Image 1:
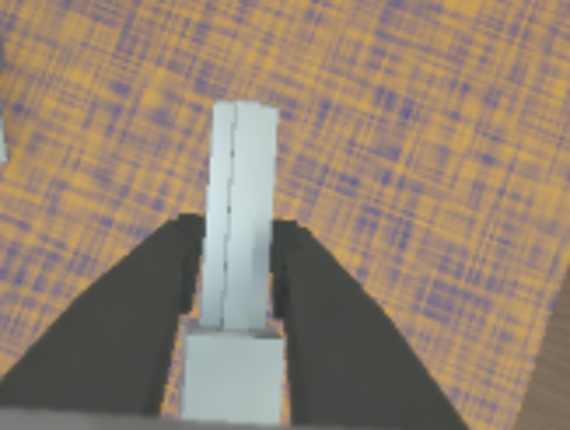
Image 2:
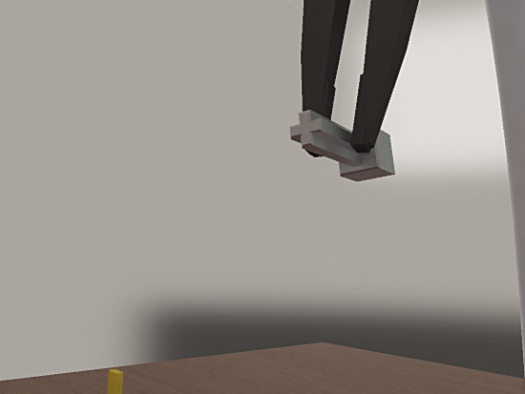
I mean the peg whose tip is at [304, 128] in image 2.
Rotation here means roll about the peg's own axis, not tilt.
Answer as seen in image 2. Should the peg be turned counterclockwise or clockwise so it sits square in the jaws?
clockwise
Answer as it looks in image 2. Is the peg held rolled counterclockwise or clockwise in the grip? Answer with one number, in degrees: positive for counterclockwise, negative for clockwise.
+7
